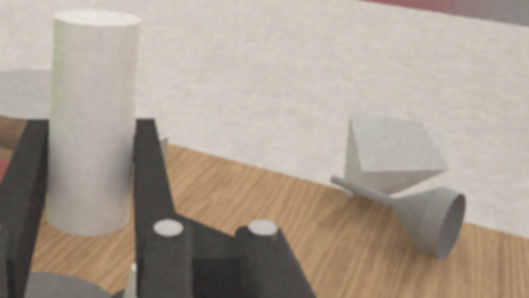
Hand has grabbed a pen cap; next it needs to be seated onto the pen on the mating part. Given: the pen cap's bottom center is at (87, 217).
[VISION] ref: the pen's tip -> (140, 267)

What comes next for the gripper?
Tilt the pen cap's tail end 4 deg toward the camera, pivoting on its bottom. Move the pen cap 12.8 mm right and 4.4 mm toward the camera. Then push it straight on.
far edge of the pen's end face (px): (141, 262)
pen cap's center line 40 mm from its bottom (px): (96, 42)
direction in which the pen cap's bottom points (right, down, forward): [-0.06, 0.98, 0.18]
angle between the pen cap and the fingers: 95 deg
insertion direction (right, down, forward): [-0.08, 0.97, 0.24]
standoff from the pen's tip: 8.8 mm
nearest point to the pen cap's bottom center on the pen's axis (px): (144, 231)
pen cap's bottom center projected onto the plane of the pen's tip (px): (85, 252)
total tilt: 4 deg
